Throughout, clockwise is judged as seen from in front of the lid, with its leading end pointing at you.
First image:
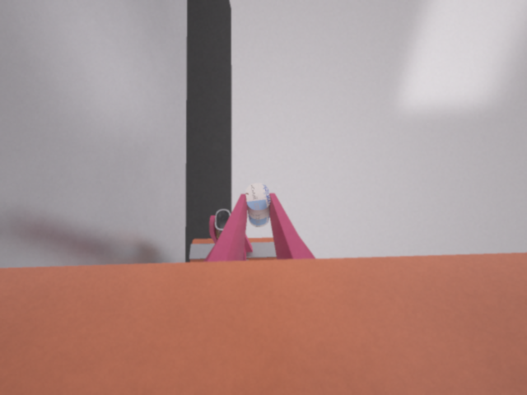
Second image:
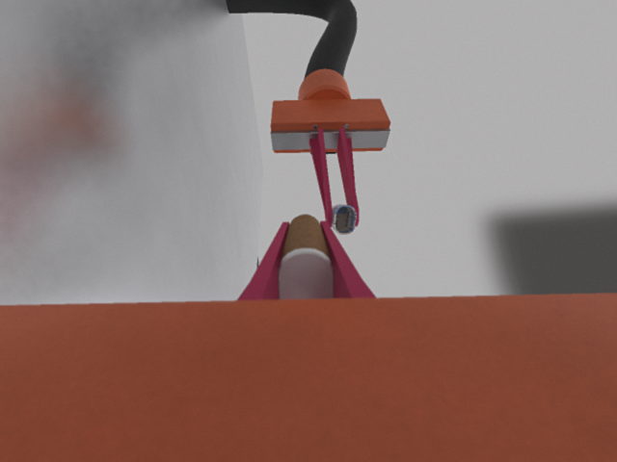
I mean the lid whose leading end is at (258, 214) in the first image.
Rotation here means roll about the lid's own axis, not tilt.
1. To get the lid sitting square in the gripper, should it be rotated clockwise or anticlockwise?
Anticlockwise

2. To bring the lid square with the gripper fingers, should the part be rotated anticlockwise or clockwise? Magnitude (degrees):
Anticlockwise, 6°

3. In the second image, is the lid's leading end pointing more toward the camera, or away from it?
Toward
